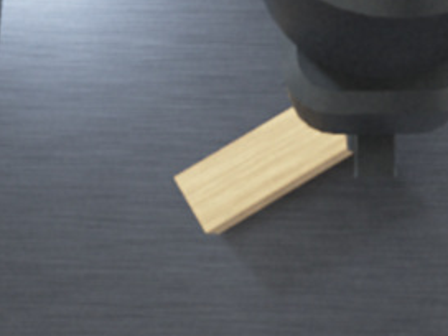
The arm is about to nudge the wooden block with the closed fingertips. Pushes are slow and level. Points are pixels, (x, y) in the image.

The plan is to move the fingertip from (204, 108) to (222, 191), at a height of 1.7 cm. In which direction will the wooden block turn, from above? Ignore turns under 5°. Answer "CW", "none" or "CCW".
CCW
